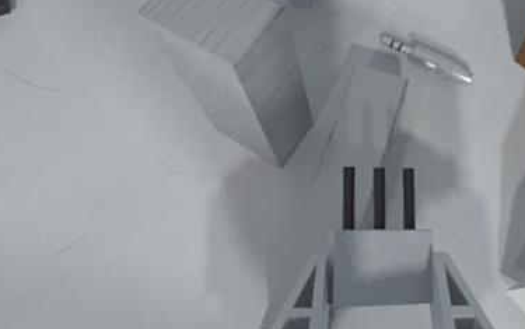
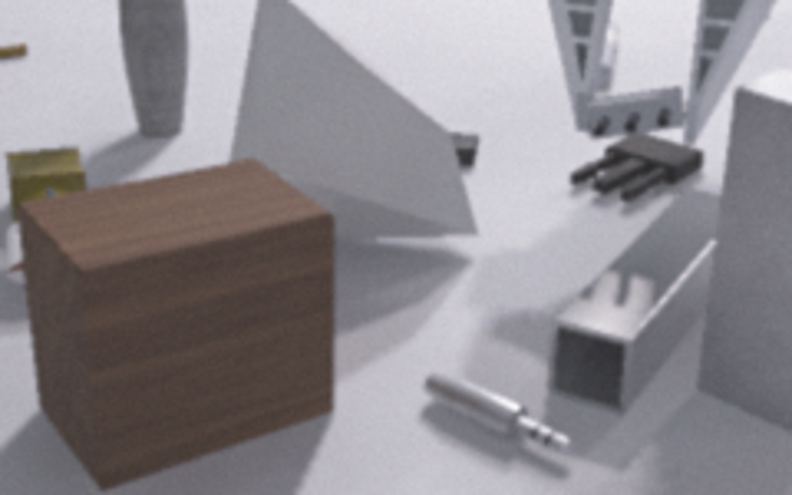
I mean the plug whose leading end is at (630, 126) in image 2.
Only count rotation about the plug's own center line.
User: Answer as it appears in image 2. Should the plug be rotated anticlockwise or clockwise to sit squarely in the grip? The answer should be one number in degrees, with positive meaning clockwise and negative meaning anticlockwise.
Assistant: 14.5
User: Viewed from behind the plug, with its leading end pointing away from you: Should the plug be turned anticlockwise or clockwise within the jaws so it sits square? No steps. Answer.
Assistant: Anticlockwise
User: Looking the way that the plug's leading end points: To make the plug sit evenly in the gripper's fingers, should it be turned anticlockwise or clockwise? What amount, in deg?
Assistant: Anticlockwise, 14.5°
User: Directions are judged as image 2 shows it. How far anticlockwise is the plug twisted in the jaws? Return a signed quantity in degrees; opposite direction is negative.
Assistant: 14.5
